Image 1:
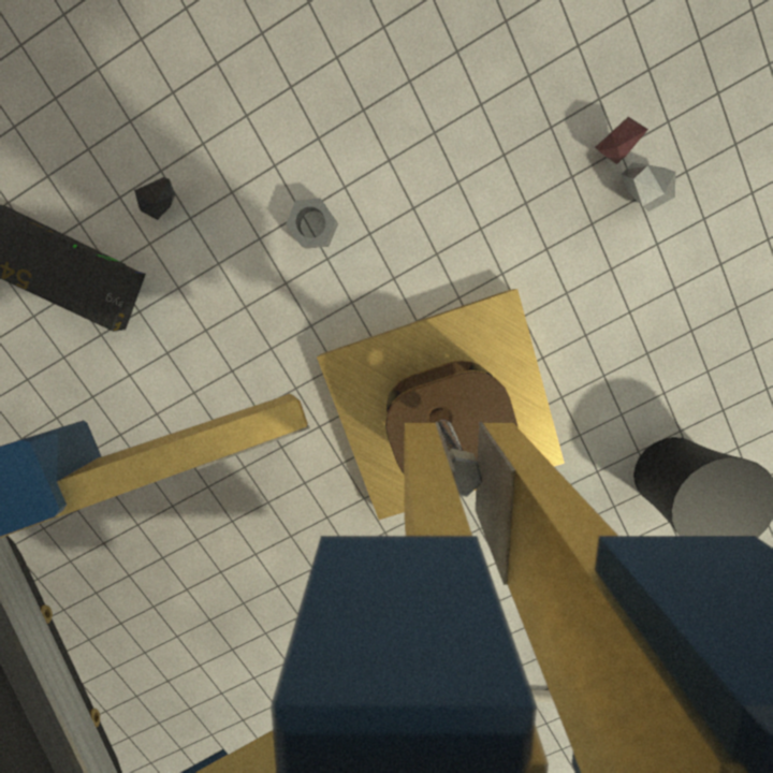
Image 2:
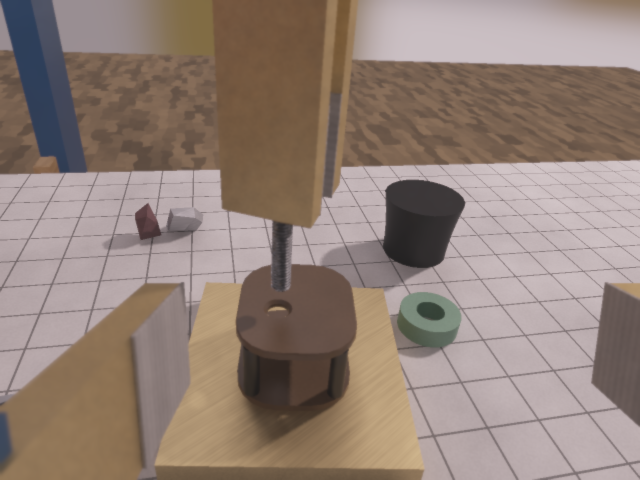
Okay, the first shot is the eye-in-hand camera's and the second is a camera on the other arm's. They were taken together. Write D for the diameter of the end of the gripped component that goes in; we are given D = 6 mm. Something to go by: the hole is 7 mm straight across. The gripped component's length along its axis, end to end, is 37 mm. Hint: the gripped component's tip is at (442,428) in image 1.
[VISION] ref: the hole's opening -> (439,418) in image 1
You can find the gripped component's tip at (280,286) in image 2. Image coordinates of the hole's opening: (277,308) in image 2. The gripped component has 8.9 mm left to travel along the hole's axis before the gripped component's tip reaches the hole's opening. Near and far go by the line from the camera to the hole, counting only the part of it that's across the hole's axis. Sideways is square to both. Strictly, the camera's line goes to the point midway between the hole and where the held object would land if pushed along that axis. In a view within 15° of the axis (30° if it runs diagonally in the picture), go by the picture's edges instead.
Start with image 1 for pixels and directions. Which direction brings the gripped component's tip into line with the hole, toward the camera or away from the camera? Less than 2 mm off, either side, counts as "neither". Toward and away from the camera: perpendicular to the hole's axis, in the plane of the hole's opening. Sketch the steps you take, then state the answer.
Image 1: leading end at (442,428), hole at (439,418)
Image 2: leading end at (280,286), hole at (277,308)
Let g be the gap along the axis, d the offset away from image 1's camera, and s the offset to the right in image 1
s ≈ -0.2 mm
In image 1 it looks 3.3 mm out along the axis: 0.31 g + 0.95 d = 3.3
In image 2 it looks 6.7 mm out along the axis: 0.76 g + 0.01 d + 0.65 s = 6.7
Solving: g = 9.0 mm, d = 0.5 mm
Answer: neither
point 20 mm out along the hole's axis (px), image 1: (447,437)
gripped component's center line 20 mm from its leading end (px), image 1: (451,451)
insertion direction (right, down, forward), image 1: [0.00, -0.22, 0.98]
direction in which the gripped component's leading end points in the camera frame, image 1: [0.00, -0.22, 0.98]
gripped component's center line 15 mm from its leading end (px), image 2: (281,244)
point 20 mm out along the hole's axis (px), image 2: (279,255)
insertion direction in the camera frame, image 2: [-0.07, 0.84, 0.53]
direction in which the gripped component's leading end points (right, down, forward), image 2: [-0.07, 0.84, 0.53]
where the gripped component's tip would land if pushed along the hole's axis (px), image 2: (279,308)
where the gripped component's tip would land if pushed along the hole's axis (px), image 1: (439,419)
